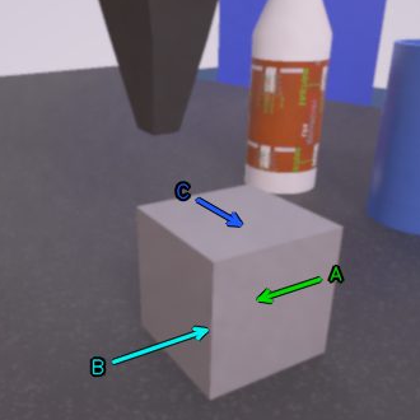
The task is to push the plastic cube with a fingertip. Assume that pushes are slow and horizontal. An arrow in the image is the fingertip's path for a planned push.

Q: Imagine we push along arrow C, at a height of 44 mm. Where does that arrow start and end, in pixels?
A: From [198, 200] to [239, 224]

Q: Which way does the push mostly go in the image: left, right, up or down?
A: right

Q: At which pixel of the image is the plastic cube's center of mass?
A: [232, 280]

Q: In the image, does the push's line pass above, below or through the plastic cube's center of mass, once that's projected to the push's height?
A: Above it

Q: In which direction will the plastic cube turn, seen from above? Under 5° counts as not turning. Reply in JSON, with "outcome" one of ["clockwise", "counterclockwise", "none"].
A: {"outcome": "clockwise"}
